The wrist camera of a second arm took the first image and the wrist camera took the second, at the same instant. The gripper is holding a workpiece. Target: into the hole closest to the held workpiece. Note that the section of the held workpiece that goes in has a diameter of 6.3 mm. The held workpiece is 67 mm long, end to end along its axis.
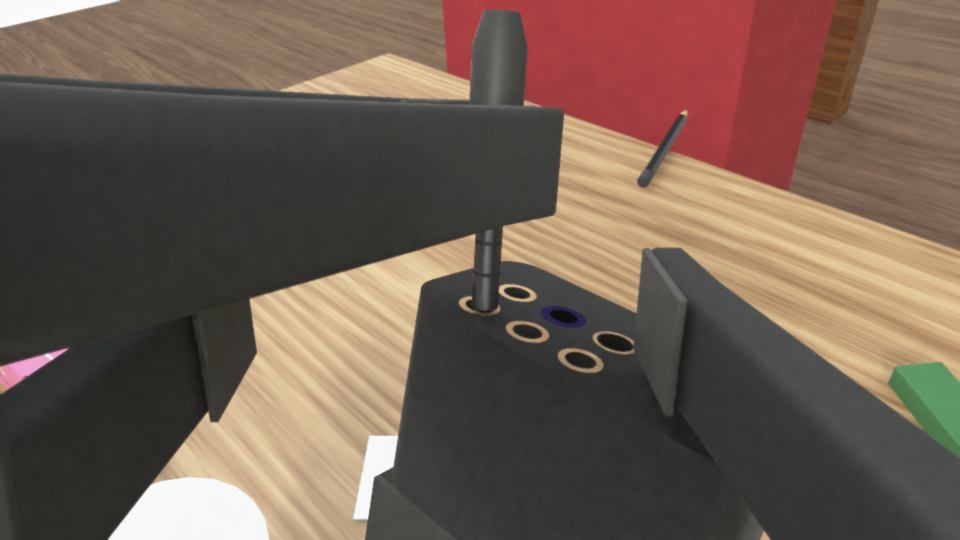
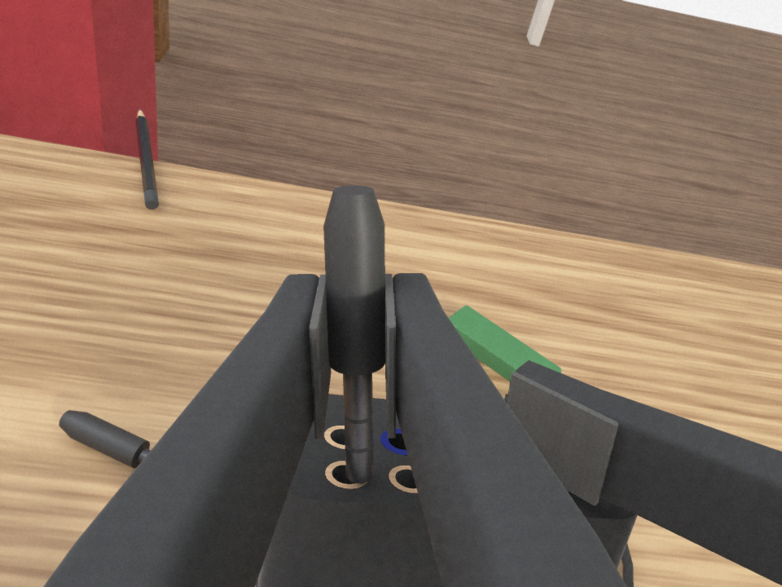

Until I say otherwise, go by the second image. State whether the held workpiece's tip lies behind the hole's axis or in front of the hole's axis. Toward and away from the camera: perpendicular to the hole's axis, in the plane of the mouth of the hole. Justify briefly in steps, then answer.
The second image: leading end at [359, 477], hole at [347, 474]
The first image: leading end at [484, 309], hole at [479, 305]
Let g be the gap along the axis, d the offset away from the second image's camera, and s the offset to the right in the second image
s ≈ 3.1 mm
In the second image it looks -0.2 mm out along the axis: 0.8 g + 0.6 d - 0.01 s = -0.2
In the first image it looks 1.4 mm across the axis (right is positive): 0.72 d + 0.69 s = 1.4
Solving: g = 0.6 mm, d = -1.0 mm
Answer: in front
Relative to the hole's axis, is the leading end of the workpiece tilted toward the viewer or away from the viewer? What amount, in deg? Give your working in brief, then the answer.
If it were straight, the workpiece would be seen about 53° from end-on
It's seen about 53° from end-on
Its rear end leans 53 - 53 = 0°
Answer: 0 degrees
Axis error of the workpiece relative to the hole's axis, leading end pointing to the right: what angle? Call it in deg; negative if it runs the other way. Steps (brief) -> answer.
Leading end at [359, 477]
50 mm back along its center line: [355, 273]
If it were straight, that would be at [396, 276]
The difference has a component of 41.0 px to the left
At about 4.94 px/mm, that's 41.0 / 4.94 = 8.3 mm
Its rear end leans asin(8.3 / 50) = 10° that way, so its leading end points to the right
Answer: 10
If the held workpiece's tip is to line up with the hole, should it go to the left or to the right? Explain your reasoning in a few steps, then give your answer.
Leading end at [359, 477], hole at [347, 474]
Gap along the axis ≈ 0.5 mm
Pushed straight in, it lands at [359, 479]
Its miss has a component of 13.2 px to the right
Scale that way ≈ 4.33 px/mm
Offset = 13.2 / 4.33 = 3.0 mm
Answer: left
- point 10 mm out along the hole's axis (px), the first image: [486, 268]
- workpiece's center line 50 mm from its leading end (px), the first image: [497, 94]
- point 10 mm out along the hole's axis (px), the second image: [353, 438]
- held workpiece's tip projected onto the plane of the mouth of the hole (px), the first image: [484, 311]
